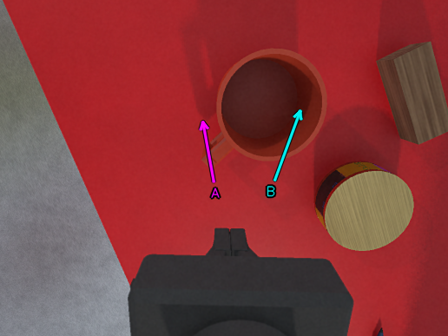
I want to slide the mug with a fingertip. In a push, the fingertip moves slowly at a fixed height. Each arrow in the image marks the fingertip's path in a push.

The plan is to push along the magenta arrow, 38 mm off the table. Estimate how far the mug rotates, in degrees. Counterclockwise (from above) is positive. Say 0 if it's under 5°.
-31
